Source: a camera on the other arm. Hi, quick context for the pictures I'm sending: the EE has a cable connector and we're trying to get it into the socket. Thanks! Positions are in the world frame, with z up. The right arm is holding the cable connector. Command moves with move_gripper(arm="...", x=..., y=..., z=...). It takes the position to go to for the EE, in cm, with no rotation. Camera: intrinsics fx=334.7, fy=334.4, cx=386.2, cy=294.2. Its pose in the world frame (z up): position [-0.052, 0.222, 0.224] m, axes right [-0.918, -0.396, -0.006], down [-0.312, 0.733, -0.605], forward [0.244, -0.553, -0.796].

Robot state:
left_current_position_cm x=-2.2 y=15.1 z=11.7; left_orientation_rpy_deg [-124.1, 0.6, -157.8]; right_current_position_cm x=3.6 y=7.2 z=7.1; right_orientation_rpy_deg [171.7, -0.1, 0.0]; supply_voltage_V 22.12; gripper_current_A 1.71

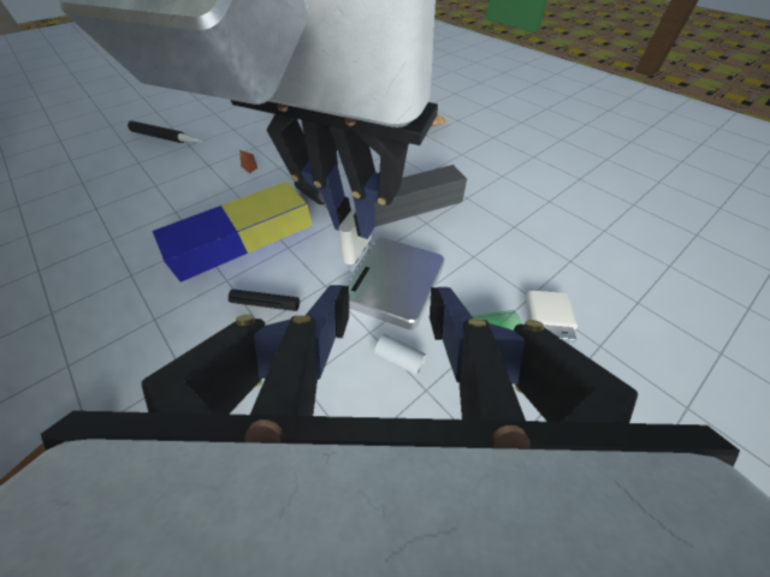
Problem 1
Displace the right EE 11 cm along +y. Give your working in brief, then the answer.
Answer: Now at x=3.6 y=7.2 z=7.1
Move by x=0.0 y=11.0 z=0.0
x: 3.6 + 0.0 = 3.6
y: 7.2 + 11.0 = 18.2
z: 7.1 + 0.0 = 7.1
Answer: move_gripper(arm="right", x=3.6, y=18.2, z=7.1)
